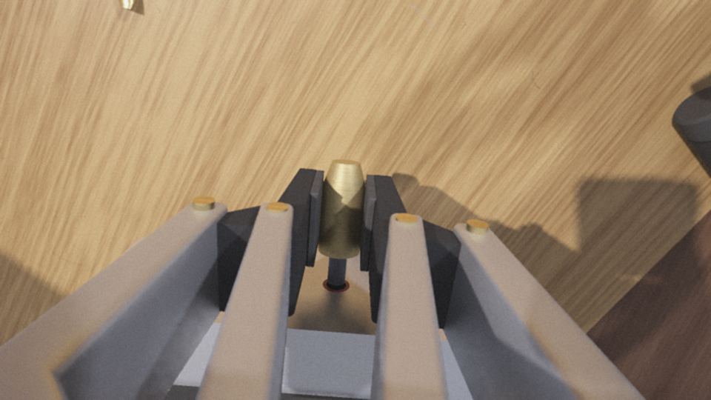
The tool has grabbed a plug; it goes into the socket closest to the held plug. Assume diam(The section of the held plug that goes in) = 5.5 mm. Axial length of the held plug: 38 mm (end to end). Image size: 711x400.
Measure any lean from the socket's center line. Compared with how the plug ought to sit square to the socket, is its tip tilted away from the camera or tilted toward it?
Toward it

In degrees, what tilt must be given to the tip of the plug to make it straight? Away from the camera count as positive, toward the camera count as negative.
+6°
